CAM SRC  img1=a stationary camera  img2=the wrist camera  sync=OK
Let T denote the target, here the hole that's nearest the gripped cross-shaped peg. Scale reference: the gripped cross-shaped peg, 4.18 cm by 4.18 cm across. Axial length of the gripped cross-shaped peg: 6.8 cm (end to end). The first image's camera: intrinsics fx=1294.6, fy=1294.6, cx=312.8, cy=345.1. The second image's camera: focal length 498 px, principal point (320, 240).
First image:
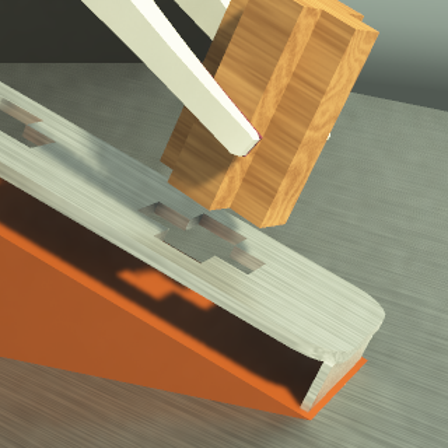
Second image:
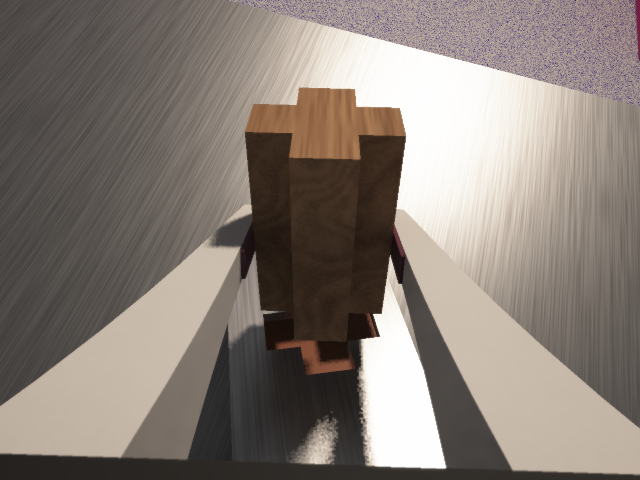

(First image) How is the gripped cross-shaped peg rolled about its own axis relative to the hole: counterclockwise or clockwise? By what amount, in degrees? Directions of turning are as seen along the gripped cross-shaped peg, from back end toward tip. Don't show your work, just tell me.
clockwise, 10.8 deg
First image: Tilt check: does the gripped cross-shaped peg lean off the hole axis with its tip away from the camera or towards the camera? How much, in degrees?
towards, 0.1 deg
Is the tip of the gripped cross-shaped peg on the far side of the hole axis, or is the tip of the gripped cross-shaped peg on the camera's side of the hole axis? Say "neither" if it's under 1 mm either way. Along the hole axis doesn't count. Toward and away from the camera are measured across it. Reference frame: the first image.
neither
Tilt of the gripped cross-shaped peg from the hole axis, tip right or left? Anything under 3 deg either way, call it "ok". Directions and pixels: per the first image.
ok
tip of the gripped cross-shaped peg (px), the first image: (222, 192)
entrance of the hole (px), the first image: (202, 237)
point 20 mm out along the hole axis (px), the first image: (226, 183)
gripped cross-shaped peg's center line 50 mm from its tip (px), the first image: (288, 51)
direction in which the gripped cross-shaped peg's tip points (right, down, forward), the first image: [-0.43, 0.82, 0.37]
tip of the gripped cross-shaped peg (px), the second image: (321, 294)
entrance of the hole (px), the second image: (320, 325)
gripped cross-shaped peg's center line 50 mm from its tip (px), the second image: (324, 175)
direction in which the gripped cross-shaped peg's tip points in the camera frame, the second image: [-0.02, 0.77, 0.64]
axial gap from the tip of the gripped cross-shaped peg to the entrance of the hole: 16.8 mm
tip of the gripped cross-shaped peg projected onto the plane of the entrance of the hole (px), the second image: (320, 325)
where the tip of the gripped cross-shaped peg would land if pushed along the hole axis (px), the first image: (202, 237)
